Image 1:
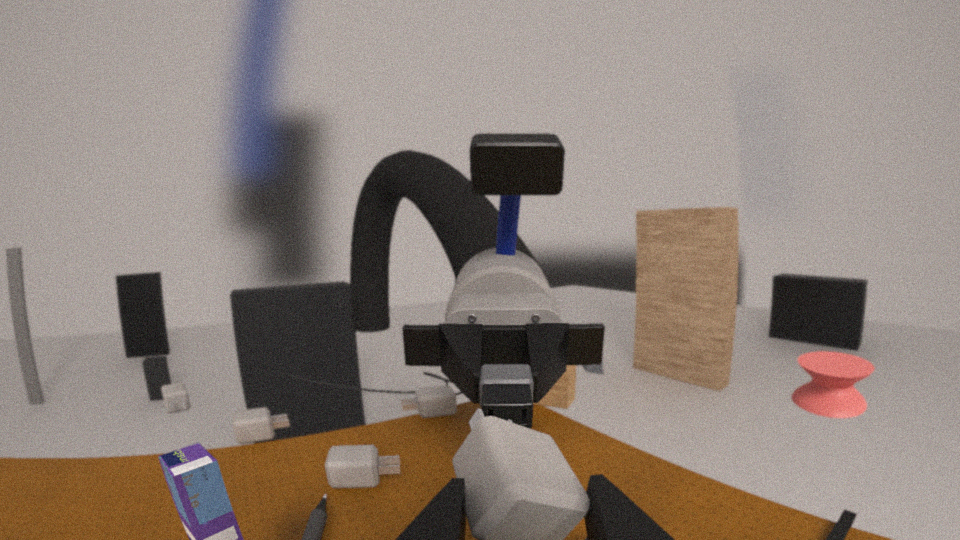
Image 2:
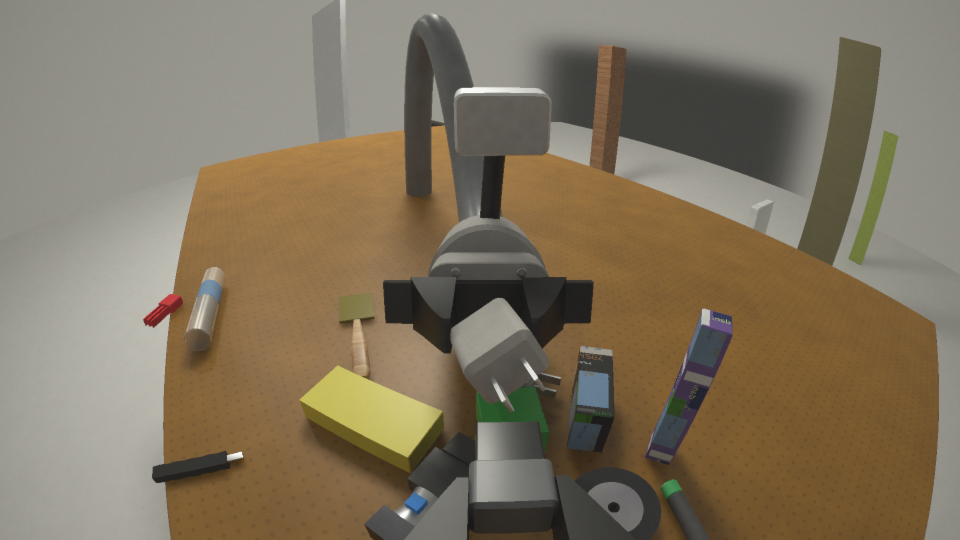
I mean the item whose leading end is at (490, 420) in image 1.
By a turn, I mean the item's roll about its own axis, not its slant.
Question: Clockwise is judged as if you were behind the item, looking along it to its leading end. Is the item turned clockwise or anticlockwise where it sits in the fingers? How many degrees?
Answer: 32° clockwise
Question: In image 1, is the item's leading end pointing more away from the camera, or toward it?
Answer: away
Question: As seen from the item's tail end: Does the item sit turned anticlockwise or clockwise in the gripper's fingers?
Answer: clockwise
